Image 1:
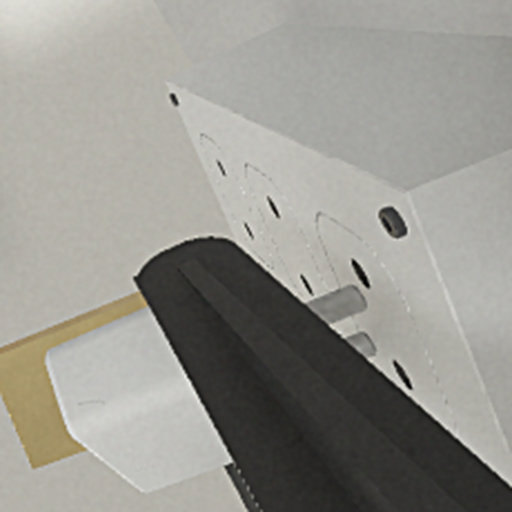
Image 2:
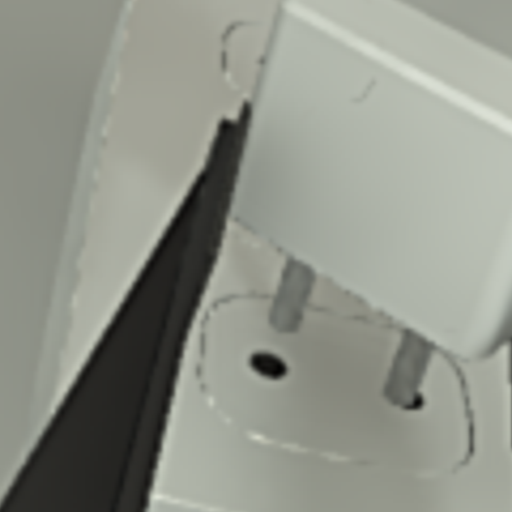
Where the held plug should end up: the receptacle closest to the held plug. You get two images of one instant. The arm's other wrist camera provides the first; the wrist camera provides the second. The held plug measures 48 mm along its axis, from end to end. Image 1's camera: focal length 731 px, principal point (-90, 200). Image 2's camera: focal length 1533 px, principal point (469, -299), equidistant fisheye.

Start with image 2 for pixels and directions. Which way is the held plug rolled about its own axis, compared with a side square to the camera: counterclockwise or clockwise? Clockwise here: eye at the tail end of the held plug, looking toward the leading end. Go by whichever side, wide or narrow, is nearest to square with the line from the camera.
clockwise

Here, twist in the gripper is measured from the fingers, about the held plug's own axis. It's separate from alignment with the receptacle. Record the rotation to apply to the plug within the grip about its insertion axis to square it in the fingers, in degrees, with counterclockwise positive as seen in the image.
+32°

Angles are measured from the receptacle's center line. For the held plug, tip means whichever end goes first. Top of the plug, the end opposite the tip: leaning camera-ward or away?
Away

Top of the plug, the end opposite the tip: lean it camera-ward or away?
Camera-ward

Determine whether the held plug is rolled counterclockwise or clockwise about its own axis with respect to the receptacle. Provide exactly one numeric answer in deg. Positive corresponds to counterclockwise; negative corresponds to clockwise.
-37

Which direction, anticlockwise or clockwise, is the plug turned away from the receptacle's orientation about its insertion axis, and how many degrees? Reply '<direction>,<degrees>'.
clockwise,37

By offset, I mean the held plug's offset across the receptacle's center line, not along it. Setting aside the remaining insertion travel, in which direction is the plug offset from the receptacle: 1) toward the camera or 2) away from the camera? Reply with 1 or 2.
2

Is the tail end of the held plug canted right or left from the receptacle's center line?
left

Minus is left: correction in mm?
1 mm
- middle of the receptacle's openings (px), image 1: (381, 324)
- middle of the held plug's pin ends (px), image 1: (366, 320)
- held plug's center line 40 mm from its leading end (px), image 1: (137, 410)
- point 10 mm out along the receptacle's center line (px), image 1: (318, 348)
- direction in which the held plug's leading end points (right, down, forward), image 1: [0.84, -0.45, -0.29]
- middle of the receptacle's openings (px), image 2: (337, 381)
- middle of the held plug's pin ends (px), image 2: (339, 361)
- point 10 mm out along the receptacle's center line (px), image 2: (362, 327)
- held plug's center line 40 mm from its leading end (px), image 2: (425, 111)
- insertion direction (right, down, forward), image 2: [-0.36, 0.90, 0.23]
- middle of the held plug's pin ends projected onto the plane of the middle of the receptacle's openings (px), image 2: (336, 367)
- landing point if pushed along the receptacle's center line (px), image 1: (373, 317)

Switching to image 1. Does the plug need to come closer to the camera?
Yes.

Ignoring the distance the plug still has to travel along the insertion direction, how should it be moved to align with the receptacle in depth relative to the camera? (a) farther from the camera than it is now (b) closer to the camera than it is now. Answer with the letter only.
b

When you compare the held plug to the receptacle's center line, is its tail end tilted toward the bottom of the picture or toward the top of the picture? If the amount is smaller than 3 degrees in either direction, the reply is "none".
none
